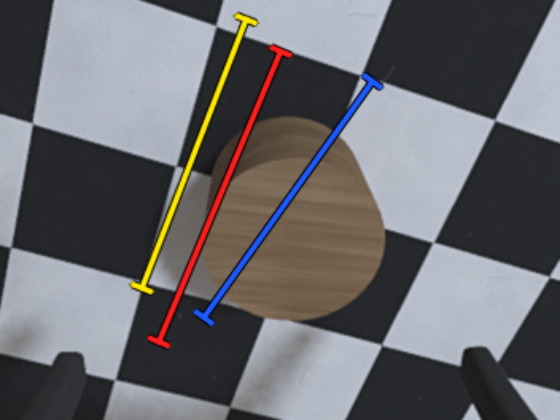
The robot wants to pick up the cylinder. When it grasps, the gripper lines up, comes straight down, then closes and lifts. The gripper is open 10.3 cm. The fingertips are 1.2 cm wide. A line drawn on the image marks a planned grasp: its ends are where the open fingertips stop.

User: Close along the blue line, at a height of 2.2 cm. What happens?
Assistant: It's held firmly, and lifts cleanly.
